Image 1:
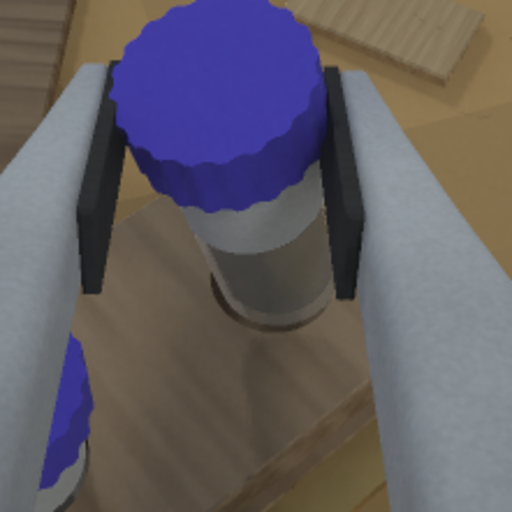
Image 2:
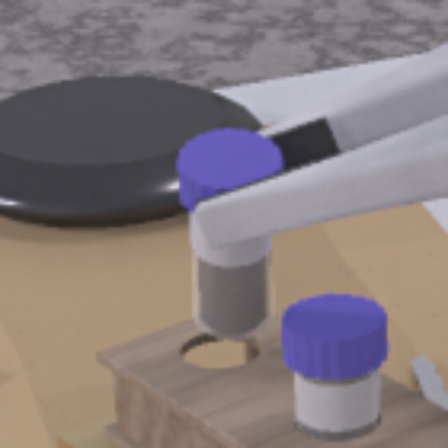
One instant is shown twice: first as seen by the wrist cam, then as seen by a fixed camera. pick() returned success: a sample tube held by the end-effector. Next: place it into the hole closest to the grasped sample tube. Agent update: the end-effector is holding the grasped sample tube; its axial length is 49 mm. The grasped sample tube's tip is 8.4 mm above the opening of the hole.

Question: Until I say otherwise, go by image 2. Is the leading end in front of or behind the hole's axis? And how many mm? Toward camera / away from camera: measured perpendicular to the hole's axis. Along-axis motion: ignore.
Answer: 0 mm
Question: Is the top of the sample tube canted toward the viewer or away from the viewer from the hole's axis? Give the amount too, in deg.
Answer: toward, 13.2 degrees
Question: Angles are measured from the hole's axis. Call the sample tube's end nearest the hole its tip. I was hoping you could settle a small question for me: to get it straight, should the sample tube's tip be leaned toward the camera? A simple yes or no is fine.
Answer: Yes
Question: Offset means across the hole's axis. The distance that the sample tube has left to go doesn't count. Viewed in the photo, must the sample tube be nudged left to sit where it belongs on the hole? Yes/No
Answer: Yes
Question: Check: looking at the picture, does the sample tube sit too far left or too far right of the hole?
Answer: Too far right
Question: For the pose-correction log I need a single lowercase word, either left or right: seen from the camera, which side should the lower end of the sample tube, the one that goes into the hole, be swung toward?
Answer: right
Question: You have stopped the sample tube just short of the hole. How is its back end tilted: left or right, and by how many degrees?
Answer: Right, 1.7°
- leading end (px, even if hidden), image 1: (281, 268)
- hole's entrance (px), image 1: (272, 276)
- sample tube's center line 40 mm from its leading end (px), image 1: (228, 120)
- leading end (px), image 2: (233, 317)
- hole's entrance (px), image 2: (221, 349)
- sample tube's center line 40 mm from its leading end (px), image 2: (230, 189)
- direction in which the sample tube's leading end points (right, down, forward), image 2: [-0.04, 0.76, 0.65]
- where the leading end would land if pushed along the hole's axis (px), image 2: (235, 347)
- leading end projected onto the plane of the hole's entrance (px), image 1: (278, 295)
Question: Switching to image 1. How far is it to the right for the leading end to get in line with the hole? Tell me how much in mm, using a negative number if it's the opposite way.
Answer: -1
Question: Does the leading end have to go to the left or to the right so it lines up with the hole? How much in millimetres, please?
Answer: left, 1 mm
